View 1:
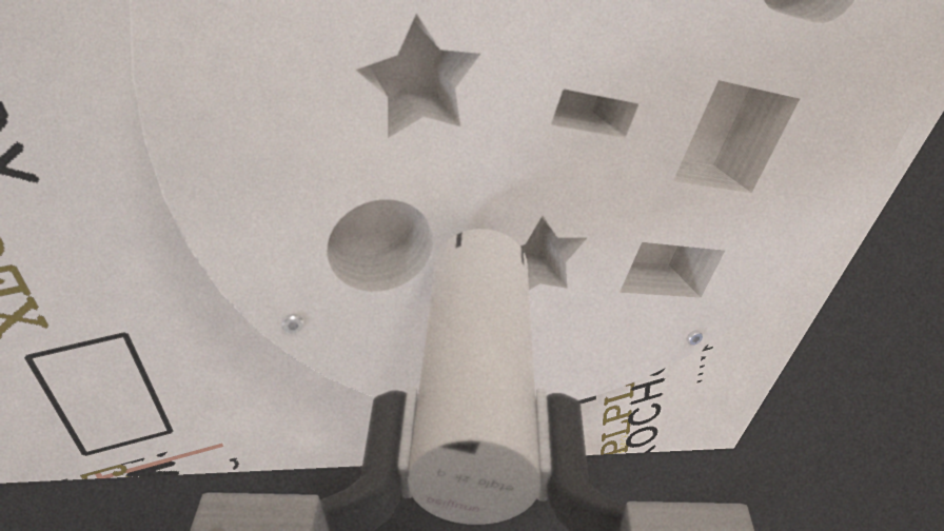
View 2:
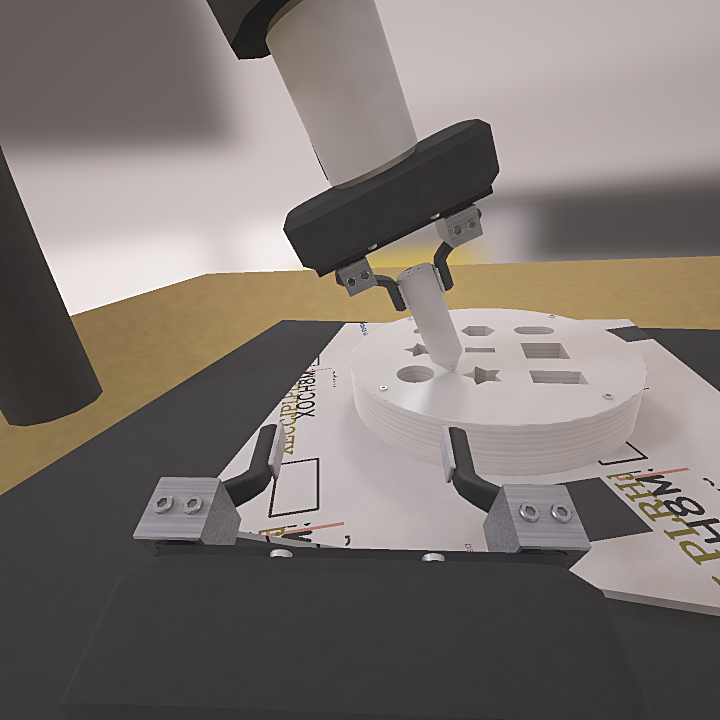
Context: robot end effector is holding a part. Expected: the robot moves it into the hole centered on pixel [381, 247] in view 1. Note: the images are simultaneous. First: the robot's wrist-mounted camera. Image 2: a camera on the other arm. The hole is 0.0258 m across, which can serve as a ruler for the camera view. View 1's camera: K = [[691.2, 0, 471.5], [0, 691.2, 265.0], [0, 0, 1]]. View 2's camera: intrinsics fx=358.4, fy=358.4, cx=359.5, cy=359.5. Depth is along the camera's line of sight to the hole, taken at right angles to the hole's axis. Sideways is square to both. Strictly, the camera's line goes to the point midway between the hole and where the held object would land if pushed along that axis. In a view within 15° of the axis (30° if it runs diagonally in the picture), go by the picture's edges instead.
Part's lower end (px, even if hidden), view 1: (482, 237)
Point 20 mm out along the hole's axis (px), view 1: (399, 294)
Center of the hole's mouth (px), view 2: (415, 373)
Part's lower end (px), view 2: (452, 369)
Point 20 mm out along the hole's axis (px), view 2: (414, 346)
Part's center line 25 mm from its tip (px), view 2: (440, 338)
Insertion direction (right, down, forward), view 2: [0.10, 0.91, 0.41]
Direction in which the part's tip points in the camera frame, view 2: [0.42, 0.81, 0.41]
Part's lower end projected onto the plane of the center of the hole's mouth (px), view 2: (452, 370)
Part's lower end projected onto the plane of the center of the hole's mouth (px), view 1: (481, 235)
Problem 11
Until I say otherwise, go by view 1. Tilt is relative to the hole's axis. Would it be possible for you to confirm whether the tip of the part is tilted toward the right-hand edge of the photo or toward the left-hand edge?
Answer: It is tilted toward the right-hand edge.
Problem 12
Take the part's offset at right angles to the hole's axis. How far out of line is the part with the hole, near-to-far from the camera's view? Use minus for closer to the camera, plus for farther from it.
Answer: +10.3 mm
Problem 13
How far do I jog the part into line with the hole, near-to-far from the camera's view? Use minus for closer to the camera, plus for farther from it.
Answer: -10.3 mm
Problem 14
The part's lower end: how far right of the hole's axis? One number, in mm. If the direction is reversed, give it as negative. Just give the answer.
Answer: +23.1
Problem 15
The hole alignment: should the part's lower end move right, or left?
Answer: Left
